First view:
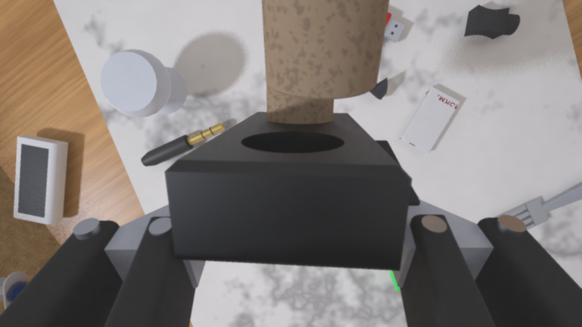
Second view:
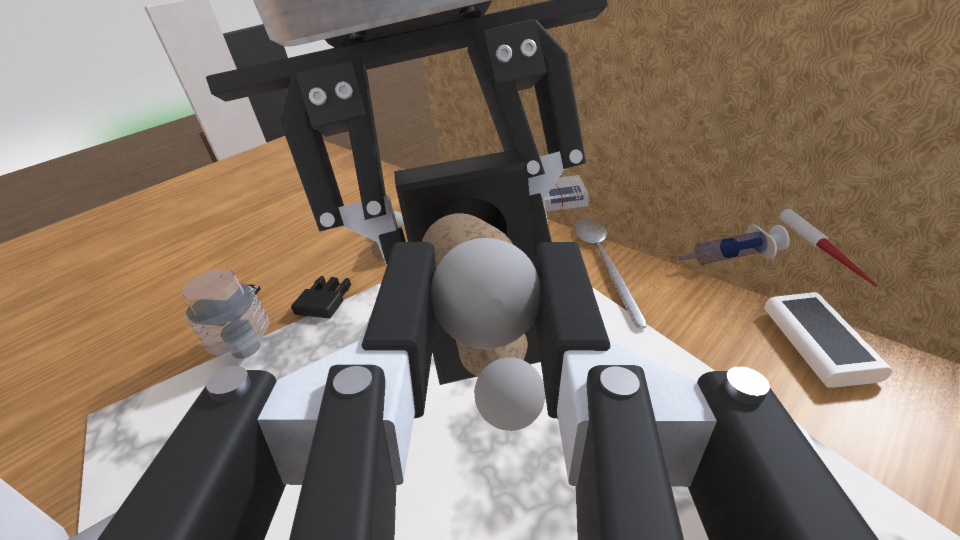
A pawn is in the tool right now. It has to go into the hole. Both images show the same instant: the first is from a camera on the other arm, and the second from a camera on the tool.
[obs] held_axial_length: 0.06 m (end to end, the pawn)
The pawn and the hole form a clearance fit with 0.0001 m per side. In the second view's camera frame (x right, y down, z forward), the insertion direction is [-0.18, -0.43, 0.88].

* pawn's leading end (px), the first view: [320, 81]
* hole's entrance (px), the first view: [292, 140]
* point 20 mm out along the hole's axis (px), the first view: [293, 42]
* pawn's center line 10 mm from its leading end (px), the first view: [323, 28]
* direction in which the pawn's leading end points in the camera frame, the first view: [0.01, 0.85, 0.53]
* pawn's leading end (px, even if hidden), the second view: [459, 252]
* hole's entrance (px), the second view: [471, 233]
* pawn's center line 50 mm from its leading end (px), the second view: [485, 292]
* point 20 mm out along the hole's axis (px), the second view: [484, 260]
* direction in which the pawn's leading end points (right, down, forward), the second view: [-0.14, -0.18, 0.97]
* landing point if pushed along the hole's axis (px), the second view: [453, 236]
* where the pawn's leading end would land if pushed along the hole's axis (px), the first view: [318, 141]
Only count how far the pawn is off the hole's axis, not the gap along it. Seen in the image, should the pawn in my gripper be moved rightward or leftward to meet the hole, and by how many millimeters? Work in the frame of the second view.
Rightward, 5.4 mm
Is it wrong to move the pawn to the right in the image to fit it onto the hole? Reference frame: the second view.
No
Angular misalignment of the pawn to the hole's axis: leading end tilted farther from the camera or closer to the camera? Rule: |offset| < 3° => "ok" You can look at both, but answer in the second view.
farther
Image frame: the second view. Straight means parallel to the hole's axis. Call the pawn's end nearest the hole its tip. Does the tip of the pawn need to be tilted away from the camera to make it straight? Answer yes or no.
no
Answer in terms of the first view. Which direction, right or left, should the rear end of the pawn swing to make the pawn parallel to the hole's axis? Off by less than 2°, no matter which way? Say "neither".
neither
